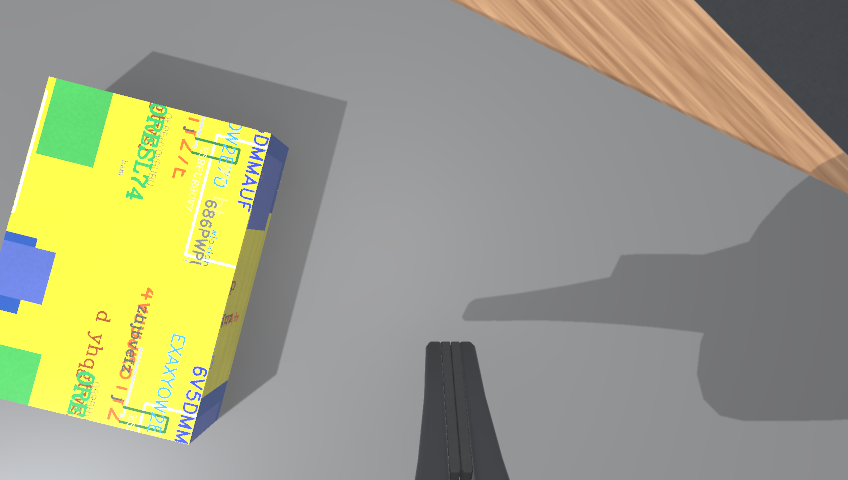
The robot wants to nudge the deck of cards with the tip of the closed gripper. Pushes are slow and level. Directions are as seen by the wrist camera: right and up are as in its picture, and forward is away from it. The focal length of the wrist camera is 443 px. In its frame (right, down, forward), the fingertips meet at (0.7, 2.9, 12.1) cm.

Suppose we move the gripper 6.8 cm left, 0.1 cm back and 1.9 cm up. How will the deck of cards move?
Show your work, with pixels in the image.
The push goes from (449, 346) to (196, 278).
In the image, it goes mostly left.
The center of mass is at (138, 259). Projected to the push's height, it's at (133, 259).
The push's line passes through the center of mass.
Pushing left, through the center of mass, slides it with almost no turn.
Answer: It slides along with almost no turn.
